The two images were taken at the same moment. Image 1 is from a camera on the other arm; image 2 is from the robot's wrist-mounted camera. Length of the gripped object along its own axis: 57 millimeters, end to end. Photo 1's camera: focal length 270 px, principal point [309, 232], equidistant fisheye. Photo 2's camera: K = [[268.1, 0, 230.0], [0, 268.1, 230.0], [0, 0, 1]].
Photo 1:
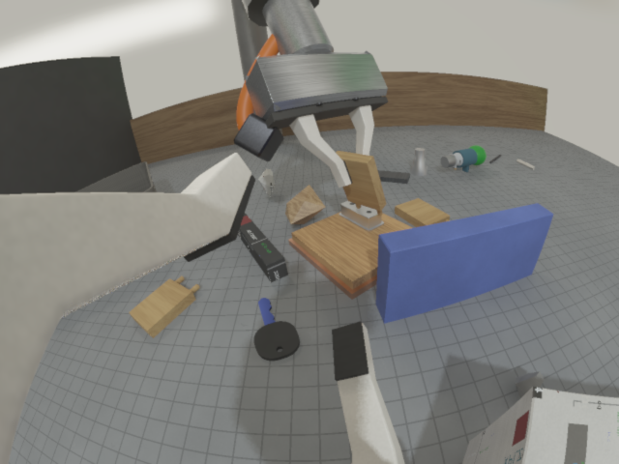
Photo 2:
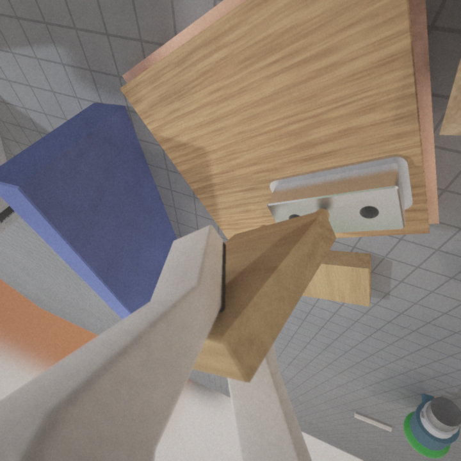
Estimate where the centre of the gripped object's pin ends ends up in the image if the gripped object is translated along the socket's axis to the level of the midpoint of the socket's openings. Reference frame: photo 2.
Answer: [293, 219]
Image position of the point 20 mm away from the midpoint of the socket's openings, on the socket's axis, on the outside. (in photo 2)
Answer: [318, 267]
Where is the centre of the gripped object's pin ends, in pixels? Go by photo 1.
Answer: [369, 210]
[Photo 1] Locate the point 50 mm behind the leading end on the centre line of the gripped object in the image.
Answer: [353, 163]
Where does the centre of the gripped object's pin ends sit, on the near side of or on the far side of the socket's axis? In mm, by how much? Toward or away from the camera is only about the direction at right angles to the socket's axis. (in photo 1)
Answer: near side, 9.3 mm
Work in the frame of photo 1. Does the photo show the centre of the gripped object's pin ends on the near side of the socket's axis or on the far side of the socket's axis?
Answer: near side
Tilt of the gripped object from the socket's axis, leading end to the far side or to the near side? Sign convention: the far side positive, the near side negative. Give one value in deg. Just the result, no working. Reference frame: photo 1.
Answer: +16.3
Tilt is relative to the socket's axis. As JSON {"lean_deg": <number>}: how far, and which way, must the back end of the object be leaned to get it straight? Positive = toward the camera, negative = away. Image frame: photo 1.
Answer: {"lean_deg": -16.3}
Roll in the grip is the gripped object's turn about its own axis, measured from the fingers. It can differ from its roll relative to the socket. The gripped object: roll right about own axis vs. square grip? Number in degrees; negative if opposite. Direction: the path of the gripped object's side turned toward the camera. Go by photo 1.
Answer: +11.7
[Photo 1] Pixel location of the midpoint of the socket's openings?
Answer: [360, 207]
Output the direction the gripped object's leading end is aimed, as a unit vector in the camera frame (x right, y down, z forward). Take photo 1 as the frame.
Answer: [0.37, 0.64, 0.67]
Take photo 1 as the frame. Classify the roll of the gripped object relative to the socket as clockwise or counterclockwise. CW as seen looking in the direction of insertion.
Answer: counterclockwise
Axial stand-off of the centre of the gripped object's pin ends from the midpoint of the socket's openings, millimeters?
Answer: 1.6 mm
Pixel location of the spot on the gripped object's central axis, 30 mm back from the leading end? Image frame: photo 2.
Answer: [245, 271]
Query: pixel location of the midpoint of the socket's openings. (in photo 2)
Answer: [329, 216]
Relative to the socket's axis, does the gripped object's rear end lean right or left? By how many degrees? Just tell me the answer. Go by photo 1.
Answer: left, 12.6°
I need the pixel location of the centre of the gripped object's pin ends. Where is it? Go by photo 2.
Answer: [291, 222]
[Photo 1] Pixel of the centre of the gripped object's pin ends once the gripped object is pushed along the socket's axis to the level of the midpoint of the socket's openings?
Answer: [369, 212]
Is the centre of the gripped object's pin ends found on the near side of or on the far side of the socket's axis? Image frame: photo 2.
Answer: far side
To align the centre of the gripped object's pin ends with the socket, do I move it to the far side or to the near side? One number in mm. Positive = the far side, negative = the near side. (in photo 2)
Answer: -5.4
